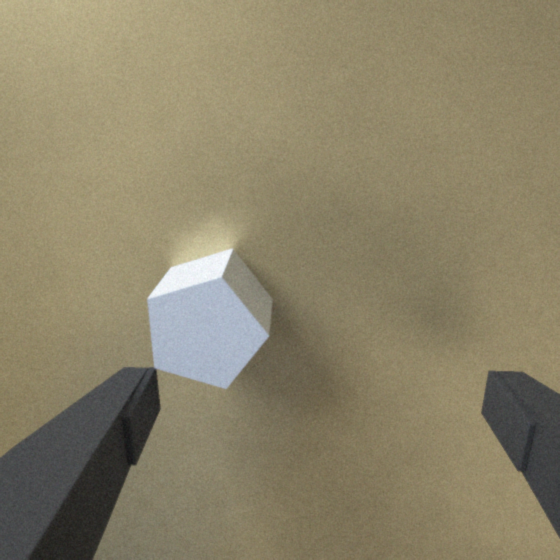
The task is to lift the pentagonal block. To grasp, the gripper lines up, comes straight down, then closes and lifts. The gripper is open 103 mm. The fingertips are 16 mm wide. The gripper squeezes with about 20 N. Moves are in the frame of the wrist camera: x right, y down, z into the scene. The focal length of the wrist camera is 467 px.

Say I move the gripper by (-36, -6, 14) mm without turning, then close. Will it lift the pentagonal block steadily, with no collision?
No

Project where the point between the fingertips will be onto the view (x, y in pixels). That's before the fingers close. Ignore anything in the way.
(212, 363)

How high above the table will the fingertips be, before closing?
9 mm

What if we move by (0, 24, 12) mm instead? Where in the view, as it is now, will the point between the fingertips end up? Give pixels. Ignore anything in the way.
(317, 451)

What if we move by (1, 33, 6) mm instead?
(320, 484)
